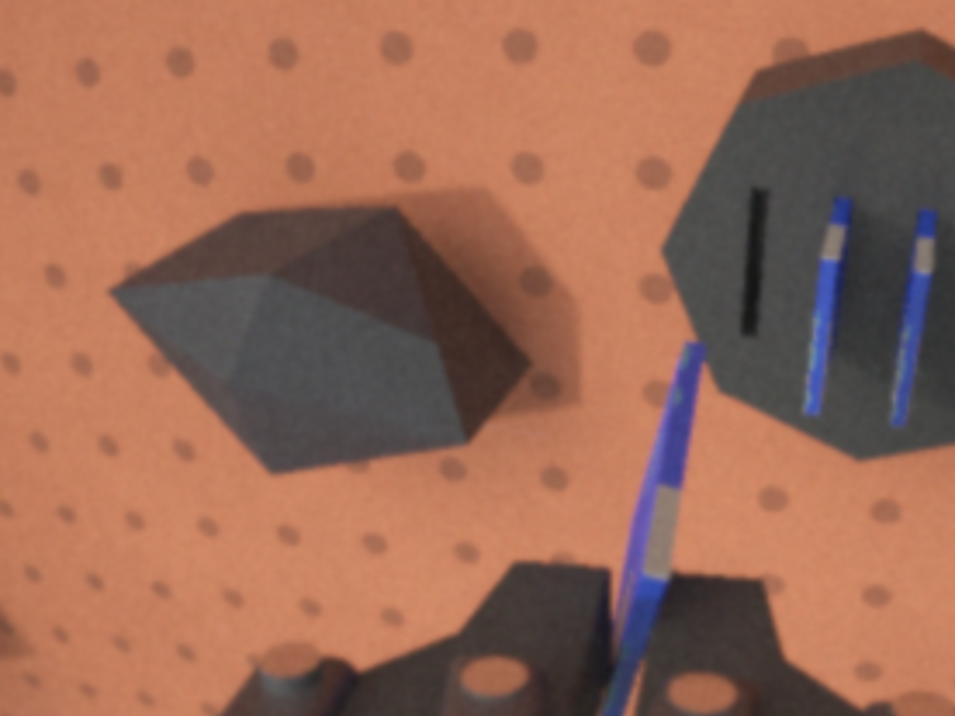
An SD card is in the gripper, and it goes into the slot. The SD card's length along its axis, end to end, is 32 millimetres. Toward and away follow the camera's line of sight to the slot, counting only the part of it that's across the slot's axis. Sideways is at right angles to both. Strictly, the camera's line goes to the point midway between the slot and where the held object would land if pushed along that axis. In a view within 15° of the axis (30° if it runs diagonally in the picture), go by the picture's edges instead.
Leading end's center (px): [666, 436]
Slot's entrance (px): [754, 264]
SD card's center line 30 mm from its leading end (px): [627, 658]
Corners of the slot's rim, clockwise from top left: [750, 186], [769, 189], [757, 338], [739, 336]
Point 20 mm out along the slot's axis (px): [730, 330]
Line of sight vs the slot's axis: 27 degrees
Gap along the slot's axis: 59.2 mm
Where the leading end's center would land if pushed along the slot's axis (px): [755, 206]
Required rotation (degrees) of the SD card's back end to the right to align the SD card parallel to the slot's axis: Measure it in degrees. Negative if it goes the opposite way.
-6
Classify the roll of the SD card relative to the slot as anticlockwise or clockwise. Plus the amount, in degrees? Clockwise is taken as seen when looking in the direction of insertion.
Clockwise, 12 degrees
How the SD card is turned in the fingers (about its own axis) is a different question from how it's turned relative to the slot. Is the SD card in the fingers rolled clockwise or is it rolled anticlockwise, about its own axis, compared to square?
Clockwise
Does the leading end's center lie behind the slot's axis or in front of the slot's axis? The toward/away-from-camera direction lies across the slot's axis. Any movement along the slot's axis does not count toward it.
In front
